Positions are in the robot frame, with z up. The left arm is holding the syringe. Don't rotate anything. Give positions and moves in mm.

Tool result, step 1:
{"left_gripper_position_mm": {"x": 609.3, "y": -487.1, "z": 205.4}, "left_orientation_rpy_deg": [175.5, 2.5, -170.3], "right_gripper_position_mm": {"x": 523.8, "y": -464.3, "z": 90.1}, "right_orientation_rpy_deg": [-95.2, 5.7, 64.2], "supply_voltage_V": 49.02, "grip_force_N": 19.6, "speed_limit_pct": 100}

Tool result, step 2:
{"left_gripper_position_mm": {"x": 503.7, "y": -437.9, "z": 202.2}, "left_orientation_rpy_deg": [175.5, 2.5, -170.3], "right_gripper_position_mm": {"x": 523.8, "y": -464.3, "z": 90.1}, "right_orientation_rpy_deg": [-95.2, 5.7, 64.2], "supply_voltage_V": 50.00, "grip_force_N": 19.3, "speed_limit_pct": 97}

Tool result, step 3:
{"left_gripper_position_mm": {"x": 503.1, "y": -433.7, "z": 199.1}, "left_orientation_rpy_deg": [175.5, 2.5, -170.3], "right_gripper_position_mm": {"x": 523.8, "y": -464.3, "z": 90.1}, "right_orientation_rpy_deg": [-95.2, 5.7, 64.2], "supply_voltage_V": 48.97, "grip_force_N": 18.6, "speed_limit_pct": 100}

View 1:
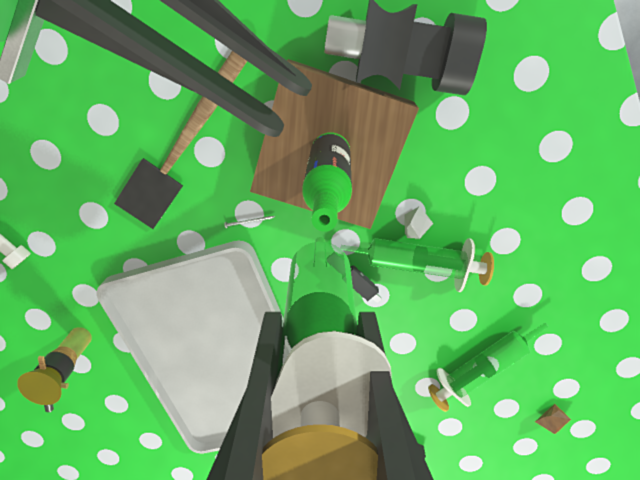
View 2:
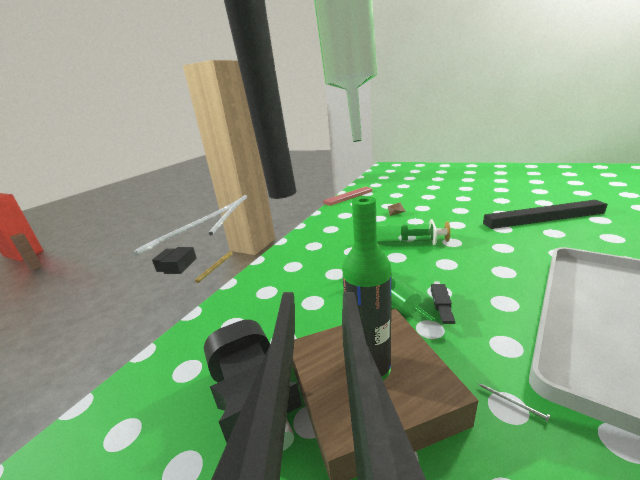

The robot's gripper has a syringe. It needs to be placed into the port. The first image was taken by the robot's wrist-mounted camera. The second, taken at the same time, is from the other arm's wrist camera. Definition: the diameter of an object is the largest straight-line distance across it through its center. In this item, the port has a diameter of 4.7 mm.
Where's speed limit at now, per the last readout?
100%
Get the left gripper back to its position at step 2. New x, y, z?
{"x": 503.7, "y": -437.9, "z": 202.2}
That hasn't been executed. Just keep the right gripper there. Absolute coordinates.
{"x": 523.8, "y": -464.3, "z": 90.1}
